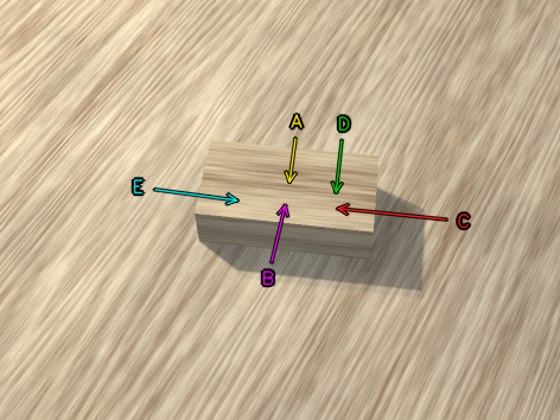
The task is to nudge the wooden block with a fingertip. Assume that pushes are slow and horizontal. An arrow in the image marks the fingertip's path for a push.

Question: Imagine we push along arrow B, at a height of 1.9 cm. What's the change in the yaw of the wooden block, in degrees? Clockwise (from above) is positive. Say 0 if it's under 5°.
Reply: 0

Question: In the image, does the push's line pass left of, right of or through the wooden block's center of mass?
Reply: Through it

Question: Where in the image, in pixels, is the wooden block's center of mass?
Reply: (288, 198)

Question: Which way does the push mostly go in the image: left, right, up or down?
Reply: up

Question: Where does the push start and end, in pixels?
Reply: From (271, 262) to (285, 205)
